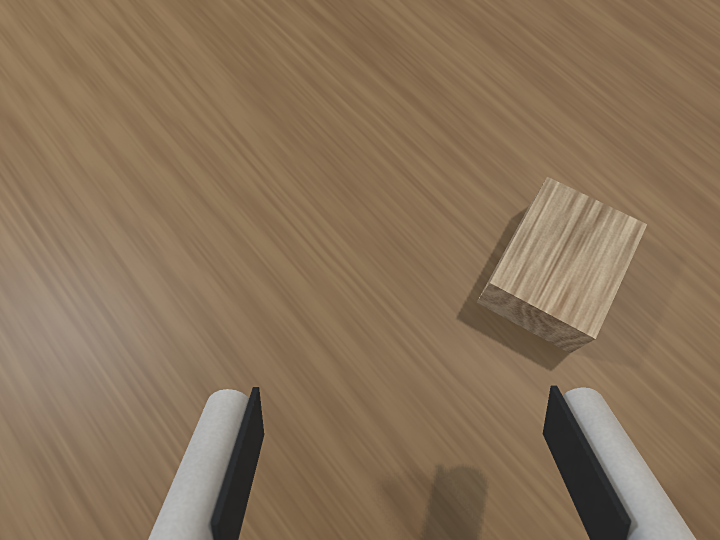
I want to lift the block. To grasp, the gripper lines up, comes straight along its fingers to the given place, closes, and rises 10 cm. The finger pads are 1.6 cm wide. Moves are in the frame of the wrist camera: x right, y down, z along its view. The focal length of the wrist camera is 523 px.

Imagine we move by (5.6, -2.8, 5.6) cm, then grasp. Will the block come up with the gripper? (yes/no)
yes
